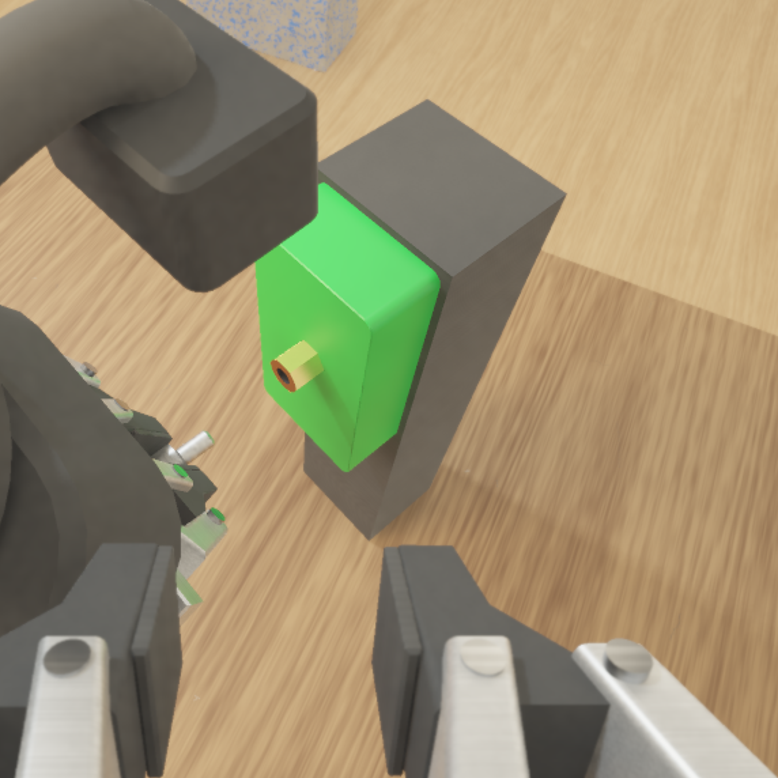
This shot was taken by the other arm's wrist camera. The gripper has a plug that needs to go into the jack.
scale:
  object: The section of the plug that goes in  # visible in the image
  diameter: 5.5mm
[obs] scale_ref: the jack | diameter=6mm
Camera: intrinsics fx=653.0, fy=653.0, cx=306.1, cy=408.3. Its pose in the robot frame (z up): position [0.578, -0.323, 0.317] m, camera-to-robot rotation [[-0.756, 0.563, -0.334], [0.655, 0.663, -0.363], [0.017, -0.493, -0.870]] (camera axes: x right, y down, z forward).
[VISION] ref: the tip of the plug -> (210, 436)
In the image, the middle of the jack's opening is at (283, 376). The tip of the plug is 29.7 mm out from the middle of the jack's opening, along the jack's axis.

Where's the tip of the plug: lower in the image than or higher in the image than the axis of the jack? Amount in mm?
Lower, 2.0 mm
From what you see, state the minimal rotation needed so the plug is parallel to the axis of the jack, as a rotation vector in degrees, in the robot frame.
[0, -4, 1]
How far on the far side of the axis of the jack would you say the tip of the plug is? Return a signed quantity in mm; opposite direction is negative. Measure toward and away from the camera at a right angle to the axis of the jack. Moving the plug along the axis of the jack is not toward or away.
-1.8
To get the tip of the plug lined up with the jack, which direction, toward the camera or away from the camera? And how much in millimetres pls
Away, 1.8 mm
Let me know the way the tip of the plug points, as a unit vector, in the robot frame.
[-1.00, 0.02, 0.06]
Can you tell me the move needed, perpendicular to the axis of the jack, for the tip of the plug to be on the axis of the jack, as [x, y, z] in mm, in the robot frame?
[0.0, -2.6, -0.7]
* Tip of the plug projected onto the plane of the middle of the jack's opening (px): (288, 380)
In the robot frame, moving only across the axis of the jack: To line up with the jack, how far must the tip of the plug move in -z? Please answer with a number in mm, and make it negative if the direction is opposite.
+0.7
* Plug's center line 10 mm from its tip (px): (182, 457)
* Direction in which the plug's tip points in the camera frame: [0.77, -0.58, 0.27]
